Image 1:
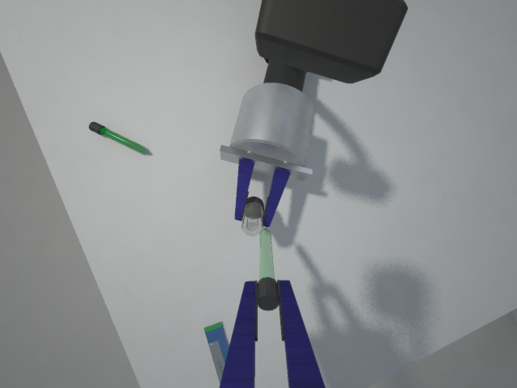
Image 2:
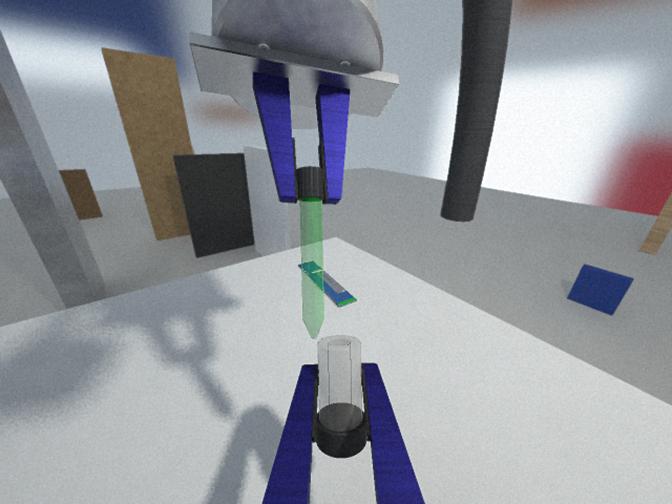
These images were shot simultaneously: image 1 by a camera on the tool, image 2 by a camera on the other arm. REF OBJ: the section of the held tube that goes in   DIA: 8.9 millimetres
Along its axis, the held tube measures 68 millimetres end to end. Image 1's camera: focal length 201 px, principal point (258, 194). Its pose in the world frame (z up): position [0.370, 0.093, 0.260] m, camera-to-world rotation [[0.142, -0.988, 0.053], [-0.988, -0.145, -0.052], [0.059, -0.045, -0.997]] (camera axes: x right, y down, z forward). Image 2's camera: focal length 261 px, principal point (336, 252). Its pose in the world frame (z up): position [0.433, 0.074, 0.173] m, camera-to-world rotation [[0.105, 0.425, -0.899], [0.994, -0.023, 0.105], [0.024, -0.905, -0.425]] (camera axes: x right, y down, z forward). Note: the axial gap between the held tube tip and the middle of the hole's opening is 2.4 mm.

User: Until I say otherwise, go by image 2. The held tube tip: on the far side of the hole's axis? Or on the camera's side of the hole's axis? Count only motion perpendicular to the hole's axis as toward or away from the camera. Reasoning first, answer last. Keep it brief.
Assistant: Image 2: tip at (313, 338), hole at (339, 341)
Image 1: tip at (265, 229), hole at (252, 227)
Let g be the gap along the axis, d the offset away from image 2's camera, and s the offset to the right in image 2
s ≈ -10.3 mm
In image 2 it looks 1.5 mm out along the axis: 0.95 g + 0.33 d + 0.02 s = 1.5
In image 1 it looks 0.9 mm out along the axis: 0.53 g + 0.84 d - 0.12 s = 0.9
Solving: g = 2.5 mm, d = -2.0 mm
So: camera's side
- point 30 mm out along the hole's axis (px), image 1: (250, 250)
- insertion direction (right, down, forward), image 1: [0.01, -0.38, 0.92]
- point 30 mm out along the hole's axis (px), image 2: (337, 269)
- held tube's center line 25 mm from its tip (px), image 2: (312, 276)
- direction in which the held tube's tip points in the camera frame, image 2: [0.02, 1.00, 0.00]
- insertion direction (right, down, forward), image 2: [0.02, 1.00, 0.00]
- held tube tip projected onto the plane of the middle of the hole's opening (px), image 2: (314, 344)
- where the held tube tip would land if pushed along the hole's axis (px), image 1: (264, 227)
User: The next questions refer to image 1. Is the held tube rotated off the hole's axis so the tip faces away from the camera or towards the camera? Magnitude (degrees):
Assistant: 0°
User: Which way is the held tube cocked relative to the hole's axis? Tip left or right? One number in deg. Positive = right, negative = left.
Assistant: 0
